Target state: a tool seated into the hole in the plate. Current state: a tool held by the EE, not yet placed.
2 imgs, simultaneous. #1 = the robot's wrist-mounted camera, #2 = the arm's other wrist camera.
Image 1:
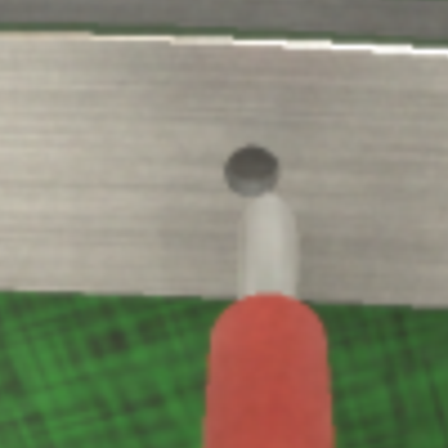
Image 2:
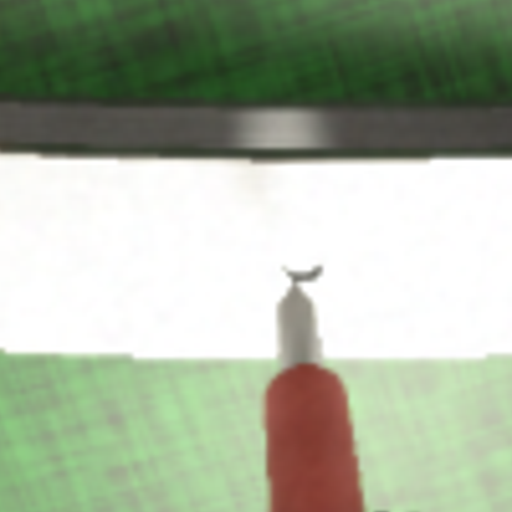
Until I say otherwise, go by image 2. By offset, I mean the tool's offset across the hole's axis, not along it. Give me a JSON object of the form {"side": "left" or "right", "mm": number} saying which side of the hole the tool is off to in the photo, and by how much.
{"side": "left", "mm": 1.8}
